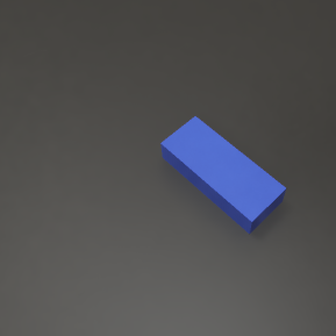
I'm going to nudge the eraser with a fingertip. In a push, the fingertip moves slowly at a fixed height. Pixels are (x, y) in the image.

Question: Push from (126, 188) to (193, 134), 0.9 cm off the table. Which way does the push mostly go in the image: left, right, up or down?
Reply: right

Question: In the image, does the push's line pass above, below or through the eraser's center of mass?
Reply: Above it

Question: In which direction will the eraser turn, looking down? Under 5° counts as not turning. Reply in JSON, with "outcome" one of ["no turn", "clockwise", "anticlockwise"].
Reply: {"outcome": "clockwise"}
